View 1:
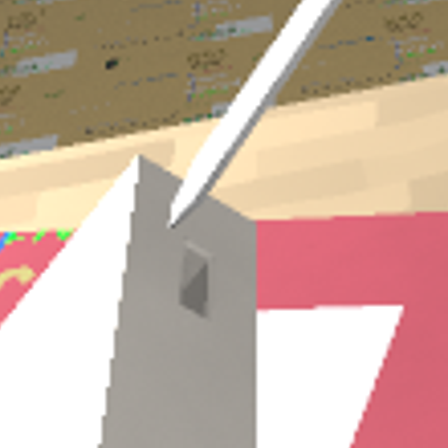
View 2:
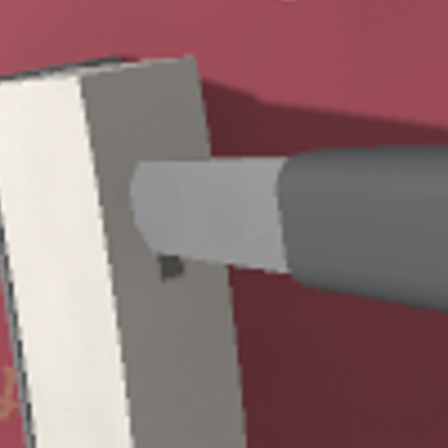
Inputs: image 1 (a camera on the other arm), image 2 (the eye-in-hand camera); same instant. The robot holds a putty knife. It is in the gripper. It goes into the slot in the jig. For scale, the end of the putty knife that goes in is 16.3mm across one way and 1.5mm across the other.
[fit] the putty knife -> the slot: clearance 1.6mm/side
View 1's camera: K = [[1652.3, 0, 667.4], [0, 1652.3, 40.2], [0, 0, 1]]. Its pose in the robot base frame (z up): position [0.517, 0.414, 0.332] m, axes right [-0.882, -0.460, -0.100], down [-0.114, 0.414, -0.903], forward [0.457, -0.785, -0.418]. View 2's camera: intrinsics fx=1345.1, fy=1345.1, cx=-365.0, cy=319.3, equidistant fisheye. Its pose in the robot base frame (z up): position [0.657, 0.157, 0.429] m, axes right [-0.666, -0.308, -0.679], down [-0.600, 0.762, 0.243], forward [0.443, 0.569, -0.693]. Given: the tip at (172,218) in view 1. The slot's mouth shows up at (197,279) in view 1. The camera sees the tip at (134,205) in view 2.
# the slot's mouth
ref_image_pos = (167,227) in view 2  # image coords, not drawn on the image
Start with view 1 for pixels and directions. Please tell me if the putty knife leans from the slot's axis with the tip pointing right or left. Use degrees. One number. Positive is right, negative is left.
+4
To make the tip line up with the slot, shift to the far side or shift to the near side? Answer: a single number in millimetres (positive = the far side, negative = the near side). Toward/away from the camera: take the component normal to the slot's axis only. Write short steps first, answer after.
View 1: tip at (172,218), slot at (197,279)
View 2: tip at (134,205), slot at (167,227)
Let g be the gap along the axis, d the offset away from view 1's camera, and s the offset to the right in view 1
s ≈ -9.6 mm
In view 1 it looks 5.3 mm out along the axis: 0.9 g + 0.44 d + 0.01 s = 5.3
In view 2 it looks -2.9 mm across the axis (down is positive): -1.0 d - 0.05 s = -2.9
Solving: g = 4.3 mm, d = 3.4 mm
=> -3.4
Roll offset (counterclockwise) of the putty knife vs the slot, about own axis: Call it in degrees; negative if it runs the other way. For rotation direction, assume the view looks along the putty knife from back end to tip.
-1
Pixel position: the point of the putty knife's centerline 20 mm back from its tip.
(237,123)
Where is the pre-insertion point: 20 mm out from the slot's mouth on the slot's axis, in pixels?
(270,191)
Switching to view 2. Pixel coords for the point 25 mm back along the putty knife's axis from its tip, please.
(184,208)
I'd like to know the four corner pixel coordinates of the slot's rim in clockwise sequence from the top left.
(149,178), (171,174), (185,275), (163,280)
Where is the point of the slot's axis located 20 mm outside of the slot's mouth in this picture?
(215,235)
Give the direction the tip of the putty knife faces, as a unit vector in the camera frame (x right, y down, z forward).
[0.02, -0.10, 0.99]
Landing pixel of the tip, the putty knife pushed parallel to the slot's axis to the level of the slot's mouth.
(125,204)
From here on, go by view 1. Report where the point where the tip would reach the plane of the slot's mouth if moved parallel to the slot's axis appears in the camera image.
(157,237)
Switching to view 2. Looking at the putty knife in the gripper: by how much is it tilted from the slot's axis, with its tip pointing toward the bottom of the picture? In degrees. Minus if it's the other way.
+2
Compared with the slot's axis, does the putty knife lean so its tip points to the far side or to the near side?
far side
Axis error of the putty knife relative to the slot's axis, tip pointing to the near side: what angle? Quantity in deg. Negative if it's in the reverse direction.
-4
